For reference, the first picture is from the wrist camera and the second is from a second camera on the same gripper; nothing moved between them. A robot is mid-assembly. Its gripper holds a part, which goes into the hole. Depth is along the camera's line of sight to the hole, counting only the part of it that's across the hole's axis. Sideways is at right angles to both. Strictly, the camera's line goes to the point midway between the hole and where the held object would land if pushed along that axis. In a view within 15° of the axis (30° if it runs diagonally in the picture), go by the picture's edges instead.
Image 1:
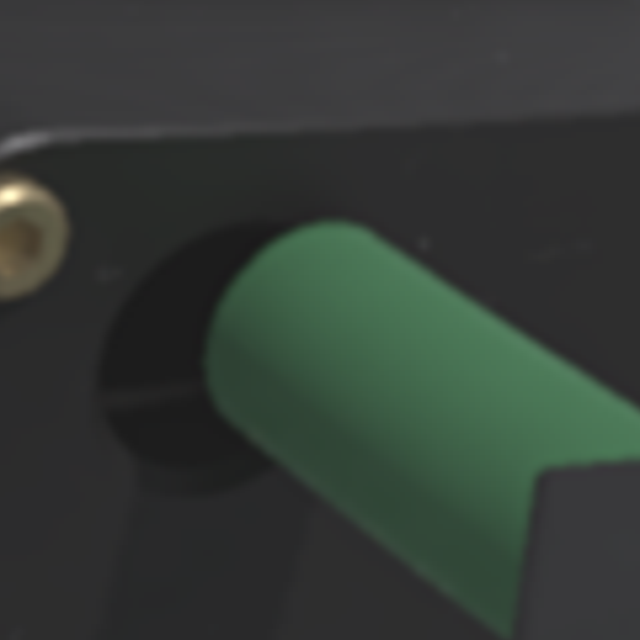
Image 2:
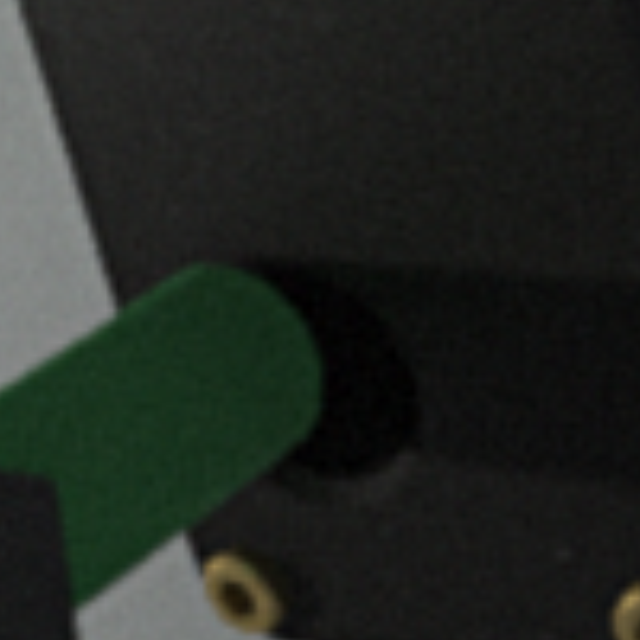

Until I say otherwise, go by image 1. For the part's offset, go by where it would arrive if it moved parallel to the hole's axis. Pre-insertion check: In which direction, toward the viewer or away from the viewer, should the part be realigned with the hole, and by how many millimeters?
Toward the viewer, 1 mm
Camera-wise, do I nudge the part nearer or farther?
nearer
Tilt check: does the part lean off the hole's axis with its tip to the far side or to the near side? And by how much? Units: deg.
2° to the near side
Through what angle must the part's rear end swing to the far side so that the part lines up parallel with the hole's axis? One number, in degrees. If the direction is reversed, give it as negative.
-2
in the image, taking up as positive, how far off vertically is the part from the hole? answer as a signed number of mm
+4 mm
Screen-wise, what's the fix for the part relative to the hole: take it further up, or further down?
Take it further down on the screen.
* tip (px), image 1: (304, 330)
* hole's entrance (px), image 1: (227, 362)
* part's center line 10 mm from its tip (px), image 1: (413, 411)
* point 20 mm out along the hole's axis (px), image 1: (436, 534)
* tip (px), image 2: (233, 360)
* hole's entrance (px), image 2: (303, 387)
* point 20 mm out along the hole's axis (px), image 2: (113, 544)
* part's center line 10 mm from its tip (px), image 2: (139, 428)
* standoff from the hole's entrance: 2 mm
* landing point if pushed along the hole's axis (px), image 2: (255, 343)
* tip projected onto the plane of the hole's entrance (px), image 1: (280, 312)
